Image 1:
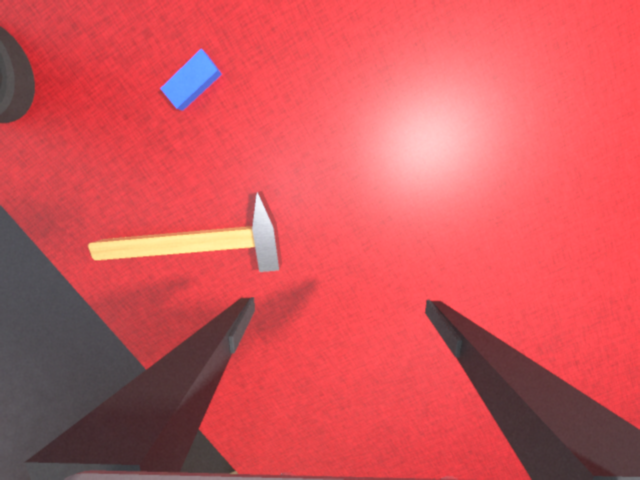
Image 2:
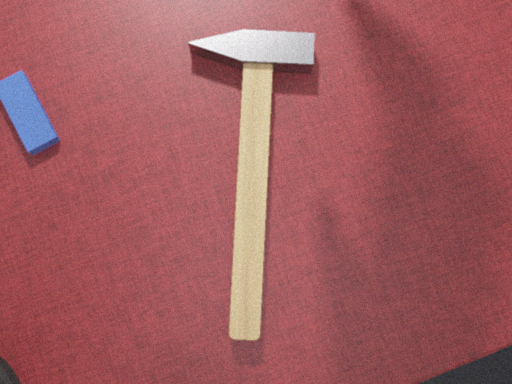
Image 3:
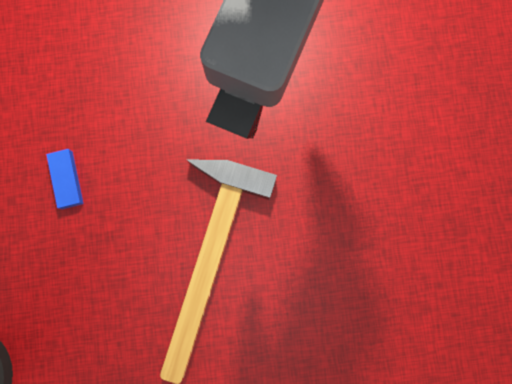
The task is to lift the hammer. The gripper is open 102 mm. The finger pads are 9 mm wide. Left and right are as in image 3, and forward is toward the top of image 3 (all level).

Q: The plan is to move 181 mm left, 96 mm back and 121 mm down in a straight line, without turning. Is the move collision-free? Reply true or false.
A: true
